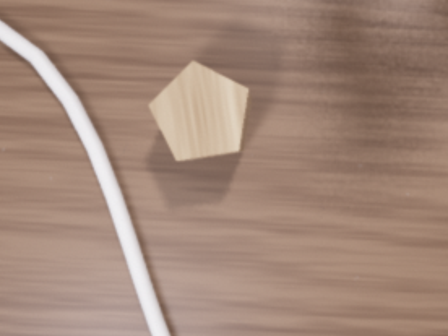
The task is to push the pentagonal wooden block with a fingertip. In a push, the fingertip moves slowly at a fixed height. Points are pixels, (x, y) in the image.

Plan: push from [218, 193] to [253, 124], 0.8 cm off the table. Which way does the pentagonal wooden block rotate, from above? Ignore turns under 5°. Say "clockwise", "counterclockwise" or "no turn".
counterclockwise
